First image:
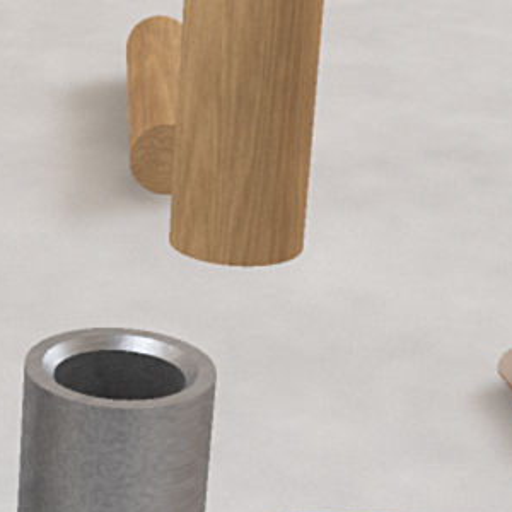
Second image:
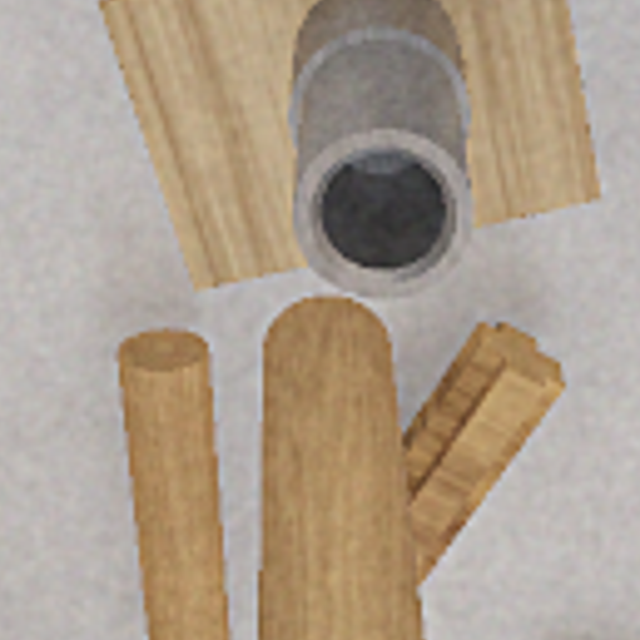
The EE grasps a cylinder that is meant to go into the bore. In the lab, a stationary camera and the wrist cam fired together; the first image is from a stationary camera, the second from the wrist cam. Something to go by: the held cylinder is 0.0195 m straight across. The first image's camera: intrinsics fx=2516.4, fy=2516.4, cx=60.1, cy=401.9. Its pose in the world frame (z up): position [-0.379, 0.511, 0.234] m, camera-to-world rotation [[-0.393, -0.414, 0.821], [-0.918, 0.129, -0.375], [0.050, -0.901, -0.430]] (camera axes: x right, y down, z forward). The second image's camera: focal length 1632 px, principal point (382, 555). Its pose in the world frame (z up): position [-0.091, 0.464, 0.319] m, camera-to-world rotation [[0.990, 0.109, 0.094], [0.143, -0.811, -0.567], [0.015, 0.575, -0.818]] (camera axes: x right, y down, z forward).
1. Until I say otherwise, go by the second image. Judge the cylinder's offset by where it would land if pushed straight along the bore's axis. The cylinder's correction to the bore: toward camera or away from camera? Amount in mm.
Toward camera, 12.9 mm.
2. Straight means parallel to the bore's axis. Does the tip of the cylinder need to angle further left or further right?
Further right
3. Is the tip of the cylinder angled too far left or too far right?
Too far left
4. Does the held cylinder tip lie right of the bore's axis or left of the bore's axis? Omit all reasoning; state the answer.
left
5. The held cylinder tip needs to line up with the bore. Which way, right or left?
right
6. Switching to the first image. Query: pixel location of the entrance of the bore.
(120, 366)
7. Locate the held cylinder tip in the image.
(236, 243)
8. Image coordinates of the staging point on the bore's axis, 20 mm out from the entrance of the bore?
(128, 242)
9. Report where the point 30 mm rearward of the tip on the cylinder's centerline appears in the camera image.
(250, 42)
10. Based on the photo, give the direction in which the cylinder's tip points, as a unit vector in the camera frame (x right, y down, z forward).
[-0.04, 0.92, 0.40]
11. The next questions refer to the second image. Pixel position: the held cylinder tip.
(327, 352)
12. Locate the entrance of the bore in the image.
(383, 217)
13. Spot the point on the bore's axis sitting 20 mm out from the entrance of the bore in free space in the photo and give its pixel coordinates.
(385, 272)
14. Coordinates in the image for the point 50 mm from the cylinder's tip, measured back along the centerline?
(336, 542)
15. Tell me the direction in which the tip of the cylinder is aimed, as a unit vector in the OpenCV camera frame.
[-0.05, -0.58, 0.81]
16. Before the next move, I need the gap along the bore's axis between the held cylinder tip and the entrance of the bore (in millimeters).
20.9 mm
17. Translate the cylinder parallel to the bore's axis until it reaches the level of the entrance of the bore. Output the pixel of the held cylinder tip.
(328, 291)
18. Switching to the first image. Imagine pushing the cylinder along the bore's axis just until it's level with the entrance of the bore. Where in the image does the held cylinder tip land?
(224, 373)
